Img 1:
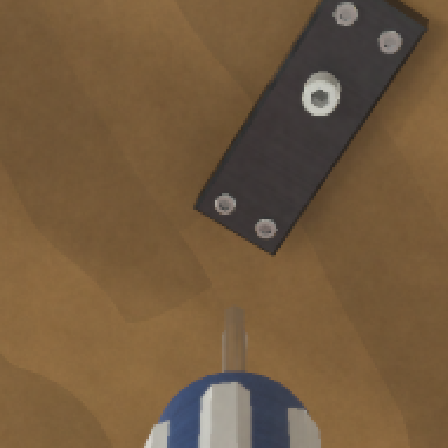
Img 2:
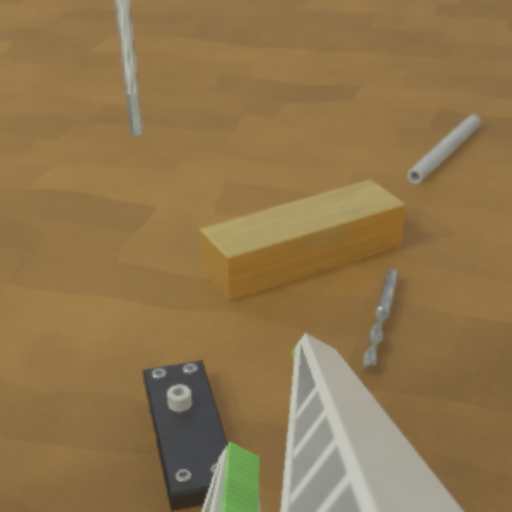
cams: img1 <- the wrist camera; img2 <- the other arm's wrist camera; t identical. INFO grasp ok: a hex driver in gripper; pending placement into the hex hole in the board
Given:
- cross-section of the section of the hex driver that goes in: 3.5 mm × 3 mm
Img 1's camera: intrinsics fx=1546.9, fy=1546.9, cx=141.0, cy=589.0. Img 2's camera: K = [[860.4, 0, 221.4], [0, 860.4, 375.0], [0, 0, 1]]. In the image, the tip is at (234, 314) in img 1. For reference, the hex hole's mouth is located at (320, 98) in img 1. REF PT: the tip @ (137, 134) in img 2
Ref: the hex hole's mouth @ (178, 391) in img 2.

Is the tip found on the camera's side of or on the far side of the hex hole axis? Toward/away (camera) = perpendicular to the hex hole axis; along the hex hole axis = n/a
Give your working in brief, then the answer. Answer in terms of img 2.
Img 2: tip at (137, 134), hex hole at (178, 391)
Img 1: tip at (234, 314), hex hole at (320, 98)
Let g be the gap along the axis, d the offset away from img 2's camera, and s the offset to the right in img 2
s ≈ -3.7 mm
In img 2 it looks 63.1 mm out along the axis: 0.76 g + 0.65 d + 0.01 s = 63.1
In img 1 it looks 34.7 mm out along the axis: 0.35 g - 0.84 d + 0.4 s = 34.7
Solving: g = 88.4 mm, d = -6.2 mm
Answer: camera's side

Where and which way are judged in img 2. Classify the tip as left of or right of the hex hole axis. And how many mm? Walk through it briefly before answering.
Tip at (137, 134), hex hole at (178, 391)
Gap along the axis ≈ 88.1 mm
Pushed straight in, it lands at (168, 405)
Its miss has a component of 12.0 px left
Scale that way ≈ 3.22 px/mm
Offset = 12.0 / 3.22 = 3.7 mm
Answer: 3.7 mm left

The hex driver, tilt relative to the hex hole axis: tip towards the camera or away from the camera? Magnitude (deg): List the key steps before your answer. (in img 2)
If it were straight, the hex driver would be seen about 66° from end-on
It's seen about 78° from end-on
Its back end leans 78 - 66 = 12° away from the camera, so its tip points towards the camera
Answer: 12 degrees towards

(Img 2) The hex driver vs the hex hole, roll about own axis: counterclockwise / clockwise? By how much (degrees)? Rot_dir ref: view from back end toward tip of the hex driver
Hard to tell from this view: somewhere between 12 degrees clockwise and 21 degrees counterclockwise. A closer look or another angle would help.
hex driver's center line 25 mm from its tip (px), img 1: (234, 368)
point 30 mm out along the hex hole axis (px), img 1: (307, 157)
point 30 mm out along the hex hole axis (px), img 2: (170, 313)
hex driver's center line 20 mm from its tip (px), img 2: (127, 47)
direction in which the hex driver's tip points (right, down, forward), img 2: [0.07, 0.88, 0.46]
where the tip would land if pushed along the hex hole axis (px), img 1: (287, 110)

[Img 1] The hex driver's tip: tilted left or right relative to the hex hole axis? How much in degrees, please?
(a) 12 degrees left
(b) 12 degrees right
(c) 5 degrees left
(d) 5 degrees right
c

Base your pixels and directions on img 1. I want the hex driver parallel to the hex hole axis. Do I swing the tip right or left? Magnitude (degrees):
5 degrees right
